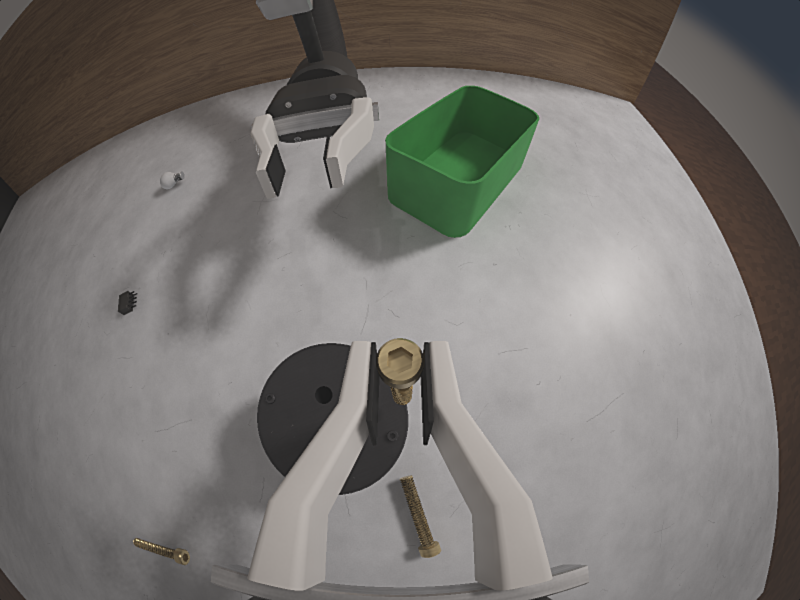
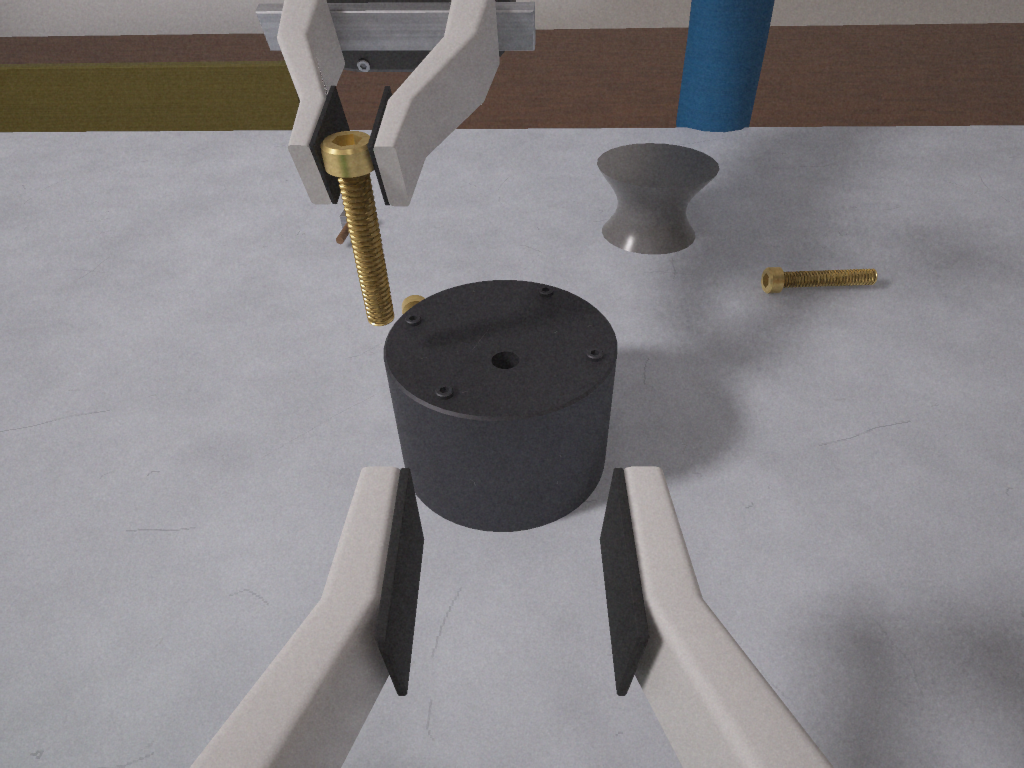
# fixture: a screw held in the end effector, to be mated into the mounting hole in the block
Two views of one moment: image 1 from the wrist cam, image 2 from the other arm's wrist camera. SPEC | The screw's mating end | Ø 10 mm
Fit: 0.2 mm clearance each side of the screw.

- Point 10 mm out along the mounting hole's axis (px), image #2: [504, 338]
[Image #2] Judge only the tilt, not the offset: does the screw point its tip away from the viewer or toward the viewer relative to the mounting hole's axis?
Away
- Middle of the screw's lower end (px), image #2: [381, 318]
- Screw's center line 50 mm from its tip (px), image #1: [400, 371]
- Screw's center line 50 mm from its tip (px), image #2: [356, 188]
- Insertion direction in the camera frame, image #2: [0.02, 0.76, 0.65]
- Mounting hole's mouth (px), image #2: [505, 360]
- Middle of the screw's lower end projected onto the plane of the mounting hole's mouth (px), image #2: [387, 352]
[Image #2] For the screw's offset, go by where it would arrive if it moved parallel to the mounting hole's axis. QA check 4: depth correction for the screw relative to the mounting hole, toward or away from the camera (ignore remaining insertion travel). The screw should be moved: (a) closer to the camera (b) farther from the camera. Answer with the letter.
a
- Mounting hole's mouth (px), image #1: [323, 395]
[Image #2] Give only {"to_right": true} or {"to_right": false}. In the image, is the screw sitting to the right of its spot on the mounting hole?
{"to_right": false}
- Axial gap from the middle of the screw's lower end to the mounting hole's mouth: 16 mm
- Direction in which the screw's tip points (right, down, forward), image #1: [0.02, 0.47, 0.88]
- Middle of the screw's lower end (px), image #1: [402, 396]
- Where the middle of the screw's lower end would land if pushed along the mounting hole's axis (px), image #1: [402, 399]
